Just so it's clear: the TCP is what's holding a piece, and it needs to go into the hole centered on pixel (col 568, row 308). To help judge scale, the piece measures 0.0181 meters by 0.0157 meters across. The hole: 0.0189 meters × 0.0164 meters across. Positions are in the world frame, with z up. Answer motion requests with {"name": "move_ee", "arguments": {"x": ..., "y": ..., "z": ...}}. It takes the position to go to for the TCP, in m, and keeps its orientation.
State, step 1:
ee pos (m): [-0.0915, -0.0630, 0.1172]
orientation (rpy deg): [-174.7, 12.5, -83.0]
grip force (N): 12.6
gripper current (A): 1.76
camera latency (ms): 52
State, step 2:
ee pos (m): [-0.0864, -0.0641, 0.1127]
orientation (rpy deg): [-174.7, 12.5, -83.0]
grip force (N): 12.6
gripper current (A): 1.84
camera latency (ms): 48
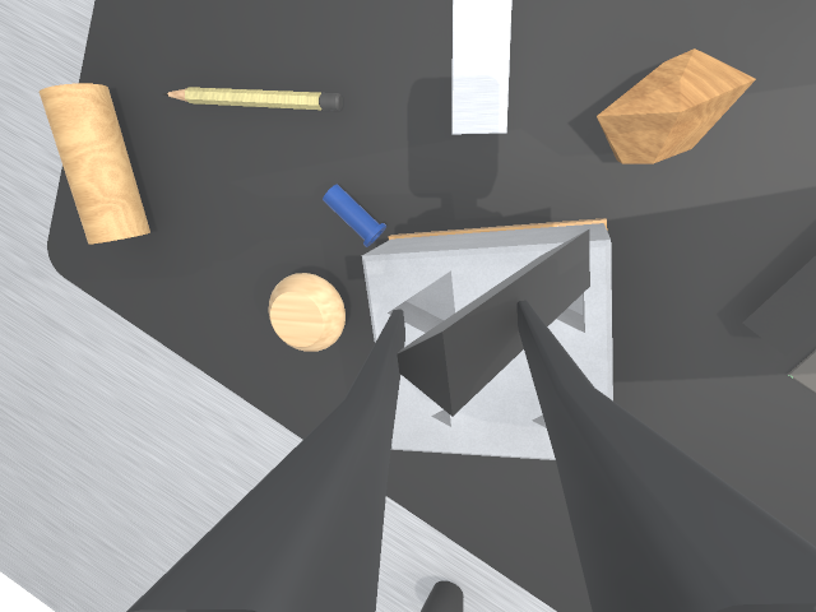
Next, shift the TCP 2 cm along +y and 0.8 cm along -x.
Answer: {"name": "move_ee", "arguments": {"x": -0.0944, "y": -0.0441, "z": 0.1127}}
